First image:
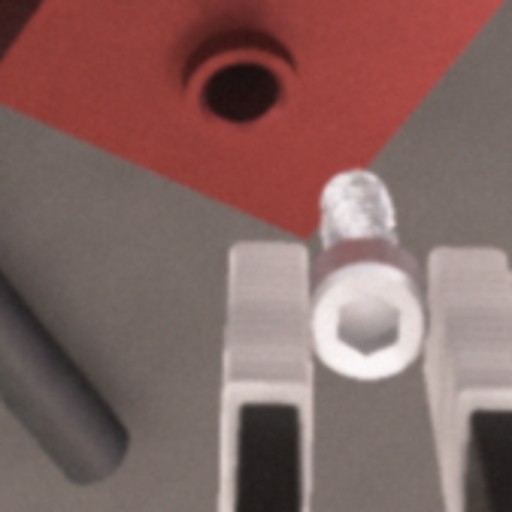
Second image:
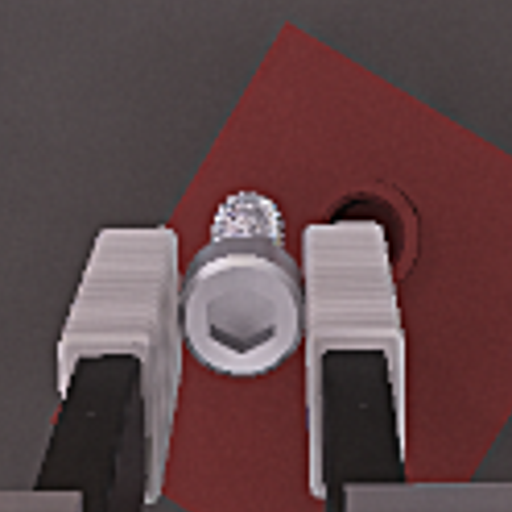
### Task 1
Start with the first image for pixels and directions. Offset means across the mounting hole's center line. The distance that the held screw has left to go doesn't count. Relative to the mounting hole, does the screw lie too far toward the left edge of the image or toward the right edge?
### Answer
It lies too far toward the right edge.
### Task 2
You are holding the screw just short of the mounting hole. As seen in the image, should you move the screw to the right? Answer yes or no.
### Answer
No
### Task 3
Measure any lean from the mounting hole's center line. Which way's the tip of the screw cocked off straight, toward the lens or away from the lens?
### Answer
Away
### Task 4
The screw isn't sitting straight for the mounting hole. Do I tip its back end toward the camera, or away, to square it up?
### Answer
Away
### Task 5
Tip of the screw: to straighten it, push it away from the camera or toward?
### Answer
Toward
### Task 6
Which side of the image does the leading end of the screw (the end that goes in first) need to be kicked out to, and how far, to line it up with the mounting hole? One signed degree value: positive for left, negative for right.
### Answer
4°
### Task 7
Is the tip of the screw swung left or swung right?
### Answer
It's swung right.
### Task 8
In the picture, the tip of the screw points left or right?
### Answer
right
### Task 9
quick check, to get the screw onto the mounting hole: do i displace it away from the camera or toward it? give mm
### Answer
toward the camera, 3.9 mm
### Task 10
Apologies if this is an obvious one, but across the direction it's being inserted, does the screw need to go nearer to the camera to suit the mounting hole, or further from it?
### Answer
nearer
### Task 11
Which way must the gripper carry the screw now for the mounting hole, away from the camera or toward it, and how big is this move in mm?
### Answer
Toward the camera, 3.9 mm.
